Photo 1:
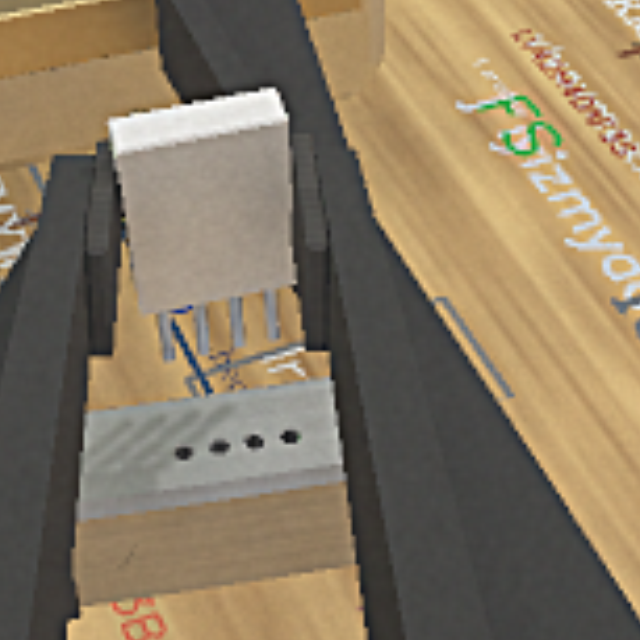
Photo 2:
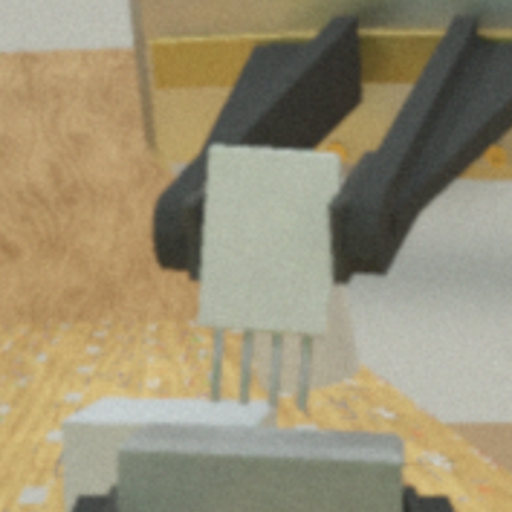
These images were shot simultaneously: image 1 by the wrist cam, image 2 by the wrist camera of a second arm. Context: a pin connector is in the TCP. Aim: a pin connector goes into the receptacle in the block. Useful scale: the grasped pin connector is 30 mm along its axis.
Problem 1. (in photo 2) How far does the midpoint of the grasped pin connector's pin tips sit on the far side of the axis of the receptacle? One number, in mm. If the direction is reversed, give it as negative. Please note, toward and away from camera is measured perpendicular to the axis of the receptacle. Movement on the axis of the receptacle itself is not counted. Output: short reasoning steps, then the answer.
Photo 2: tip at (258, 405), receptacle at (266, 433)
Photo 1: tip at (221, 346), receptacle at (236, 443)
Let g be the gap along the axis, d the offset away from photo 2's camera, and s the offset to the right in photo 2
s ≈ -1.1 mm
In photo 2 it looks 3.3 mm out along the axis: 0.98 g + 0.19 d = 3.3
In photo 1 it looks 9.6 mm out along the axis: 0.63 g - 0.75 d - 0.21 s = 9.6
Solving: g = 5.0 mm, d = -8.3 mm
So: -8.3
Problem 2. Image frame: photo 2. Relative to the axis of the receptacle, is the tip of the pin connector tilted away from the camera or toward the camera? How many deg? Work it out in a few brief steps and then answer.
If it were straight, the pin connector would be seen about 80° from end-on
It's seen about 81° from end-on
Its rear end leans 81 - 80 = 1° away from the camera, so its tip points toward the camera
So: toward, 1°
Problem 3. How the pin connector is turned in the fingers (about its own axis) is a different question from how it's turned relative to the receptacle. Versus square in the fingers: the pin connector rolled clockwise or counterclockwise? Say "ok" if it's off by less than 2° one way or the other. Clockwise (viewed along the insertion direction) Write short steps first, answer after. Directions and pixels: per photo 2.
Across its tip, its midline runs from (209, 401) to (307, 409)
Square in the fingers, that would run from (211, 400) to (305, 411)
So it's rolled about 11° counterclockwise
So: counterclockwise
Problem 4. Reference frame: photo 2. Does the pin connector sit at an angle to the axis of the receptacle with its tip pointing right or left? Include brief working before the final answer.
Tip at (258, 405)
30 mm back along its center line: (276, 153)
If it were straight, that would be at (263, 152)
The difference has a component of 13.2 px right
At about 8.63 px/mm, that's 13.2 / 8.63 = 1.5 mm
Its rear end leans asin(1.5 / 30) = 3° that way, so its tip points left
So: left
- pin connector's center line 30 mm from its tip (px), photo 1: (197, 120)
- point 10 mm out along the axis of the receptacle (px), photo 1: (234, 376)
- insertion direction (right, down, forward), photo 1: [0.03, 0.72, 0.70]
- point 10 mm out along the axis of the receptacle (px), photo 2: (268, 355)
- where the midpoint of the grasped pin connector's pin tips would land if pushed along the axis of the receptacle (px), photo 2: (257, 446)
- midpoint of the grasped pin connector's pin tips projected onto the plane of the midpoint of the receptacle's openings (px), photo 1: (222, 379)
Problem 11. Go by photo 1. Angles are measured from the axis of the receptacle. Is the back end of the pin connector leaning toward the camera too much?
Yes
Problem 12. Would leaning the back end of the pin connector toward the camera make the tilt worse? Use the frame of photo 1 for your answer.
Yes
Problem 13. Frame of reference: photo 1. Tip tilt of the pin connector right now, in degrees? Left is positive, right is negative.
-3°
